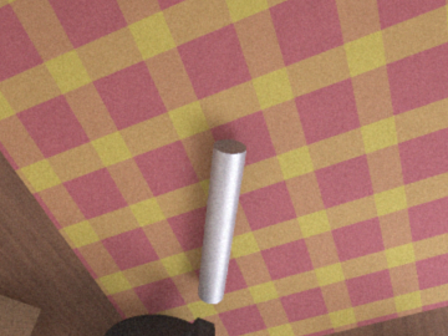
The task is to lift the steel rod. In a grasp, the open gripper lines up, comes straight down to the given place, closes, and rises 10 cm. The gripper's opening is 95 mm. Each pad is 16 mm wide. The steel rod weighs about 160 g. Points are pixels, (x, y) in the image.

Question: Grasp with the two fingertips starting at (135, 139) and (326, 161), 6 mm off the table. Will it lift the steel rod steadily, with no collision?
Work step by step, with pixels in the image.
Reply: Way in: clear.
The fingers overlap it by 10 mm from their tips.
Width at the pads: 15 mm
Once gripped, the pads press on it head-on.
Weight: about 160 g
Center of mass: (219, 228), 46 mm horizontally from the middle of where it's gripped
The pads can hold that.
Answer: Yes
